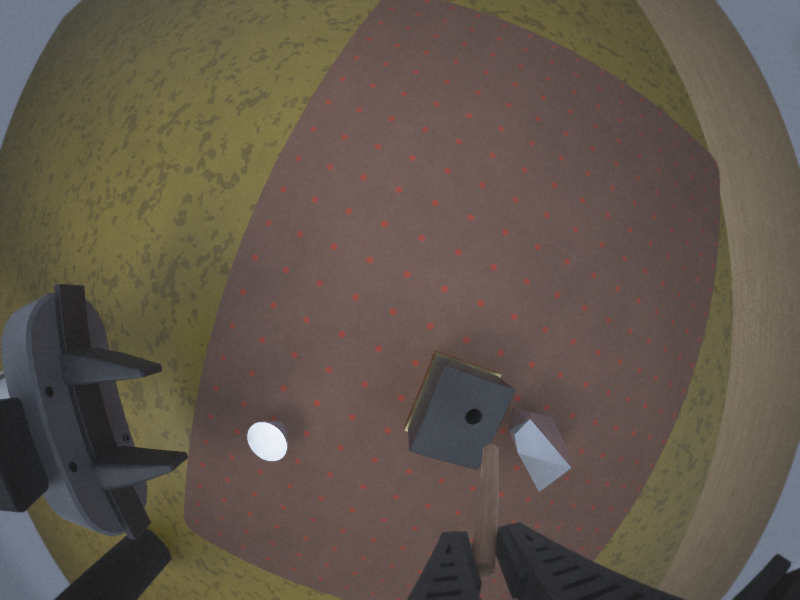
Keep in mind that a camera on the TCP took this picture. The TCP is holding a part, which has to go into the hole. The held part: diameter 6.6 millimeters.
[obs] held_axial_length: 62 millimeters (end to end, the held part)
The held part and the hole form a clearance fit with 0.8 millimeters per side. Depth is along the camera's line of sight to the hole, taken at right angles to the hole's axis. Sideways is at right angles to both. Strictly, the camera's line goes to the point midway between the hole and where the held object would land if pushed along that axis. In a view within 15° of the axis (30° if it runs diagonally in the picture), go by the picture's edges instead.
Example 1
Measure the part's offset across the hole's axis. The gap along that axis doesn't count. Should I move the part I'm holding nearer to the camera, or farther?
I should move it nearer.
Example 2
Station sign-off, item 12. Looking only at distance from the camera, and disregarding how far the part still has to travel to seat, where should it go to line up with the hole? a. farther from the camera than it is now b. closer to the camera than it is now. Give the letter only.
b
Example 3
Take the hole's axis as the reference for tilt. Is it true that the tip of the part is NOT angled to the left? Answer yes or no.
yes
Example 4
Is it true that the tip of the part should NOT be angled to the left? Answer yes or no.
no
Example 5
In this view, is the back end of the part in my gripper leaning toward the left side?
Yes
